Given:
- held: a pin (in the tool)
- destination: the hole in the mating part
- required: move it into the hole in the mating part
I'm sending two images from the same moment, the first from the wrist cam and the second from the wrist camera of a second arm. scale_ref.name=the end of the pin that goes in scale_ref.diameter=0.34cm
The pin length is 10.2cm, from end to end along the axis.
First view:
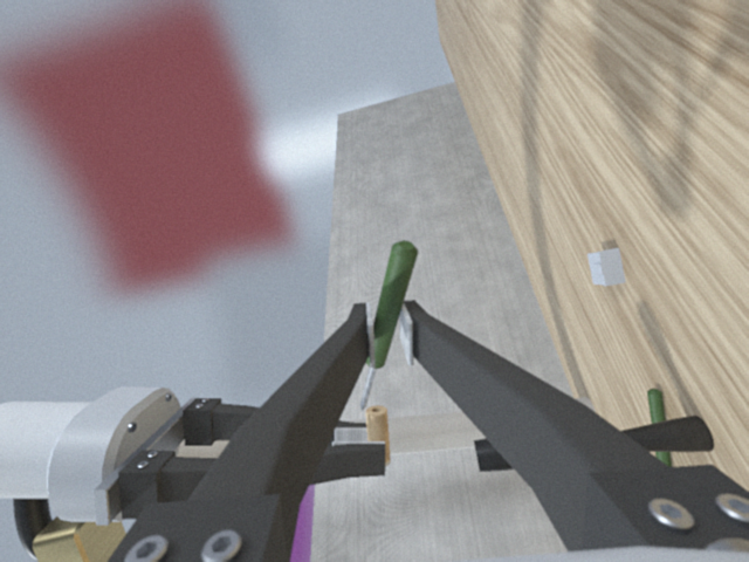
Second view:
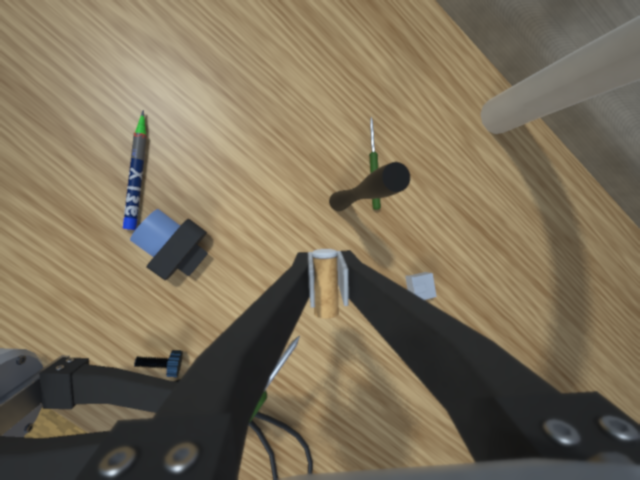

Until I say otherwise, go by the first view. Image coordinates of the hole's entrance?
(376, 410)
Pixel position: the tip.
(361, 410)
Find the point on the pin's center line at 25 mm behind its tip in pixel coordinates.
(369, 381)
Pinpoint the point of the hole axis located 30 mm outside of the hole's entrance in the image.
(372, 356)
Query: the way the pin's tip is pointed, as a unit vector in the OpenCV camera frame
[-0.17, 0.76, 0.63]
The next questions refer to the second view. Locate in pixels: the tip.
(299, 335)
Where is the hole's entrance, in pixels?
(326, 314)
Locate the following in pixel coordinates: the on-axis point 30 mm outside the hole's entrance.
(328, 372)
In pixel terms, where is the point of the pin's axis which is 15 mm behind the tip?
(283, 358)
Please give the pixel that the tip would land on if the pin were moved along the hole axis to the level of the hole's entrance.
(298, 321)
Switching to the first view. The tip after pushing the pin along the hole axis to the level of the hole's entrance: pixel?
(362, 423)
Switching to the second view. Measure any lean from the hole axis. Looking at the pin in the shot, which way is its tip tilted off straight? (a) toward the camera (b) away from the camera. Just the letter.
a
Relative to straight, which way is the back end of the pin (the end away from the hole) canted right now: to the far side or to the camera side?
Far side
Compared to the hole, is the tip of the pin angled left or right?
Right.
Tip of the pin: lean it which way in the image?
Left
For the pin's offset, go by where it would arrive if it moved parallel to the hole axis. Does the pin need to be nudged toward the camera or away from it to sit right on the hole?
Away from it
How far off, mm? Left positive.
12.9 mm
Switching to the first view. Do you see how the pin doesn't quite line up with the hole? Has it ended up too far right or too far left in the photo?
It's ended up too far left.
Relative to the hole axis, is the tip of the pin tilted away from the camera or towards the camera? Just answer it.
away
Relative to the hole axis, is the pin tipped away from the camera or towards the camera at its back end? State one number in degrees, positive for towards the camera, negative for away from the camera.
+33
